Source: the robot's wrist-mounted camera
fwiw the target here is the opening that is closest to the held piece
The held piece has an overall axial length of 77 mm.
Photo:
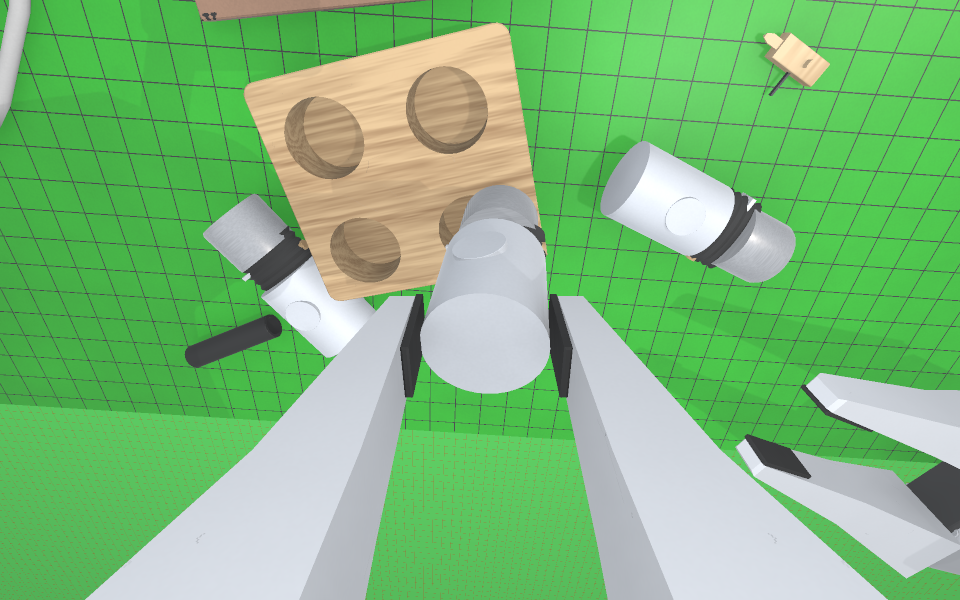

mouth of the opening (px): [474, 230]
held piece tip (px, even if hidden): [500, 218]
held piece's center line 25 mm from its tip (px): [497, 249]
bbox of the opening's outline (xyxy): [439, 194, 511, 263]
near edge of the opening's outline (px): [476, 194]
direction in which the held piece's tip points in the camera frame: [0.08, -0.56, 0.83]
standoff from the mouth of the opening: 2 mm
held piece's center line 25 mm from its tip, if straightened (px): [501, 243]
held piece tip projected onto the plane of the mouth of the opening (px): [500, 216]
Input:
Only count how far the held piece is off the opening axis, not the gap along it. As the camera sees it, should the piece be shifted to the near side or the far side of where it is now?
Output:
the far side
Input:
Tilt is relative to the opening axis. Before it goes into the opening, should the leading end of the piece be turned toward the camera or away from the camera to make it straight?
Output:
away
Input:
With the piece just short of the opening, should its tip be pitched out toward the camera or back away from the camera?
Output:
Back away from the camera
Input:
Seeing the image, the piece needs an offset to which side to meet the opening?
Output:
The left
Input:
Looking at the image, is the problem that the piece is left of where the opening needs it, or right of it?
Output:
It's right of it.
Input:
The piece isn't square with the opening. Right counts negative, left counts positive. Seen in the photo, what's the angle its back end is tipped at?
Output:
3°
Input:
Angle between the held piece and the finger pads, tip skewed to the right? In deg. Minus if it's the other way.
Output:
+5
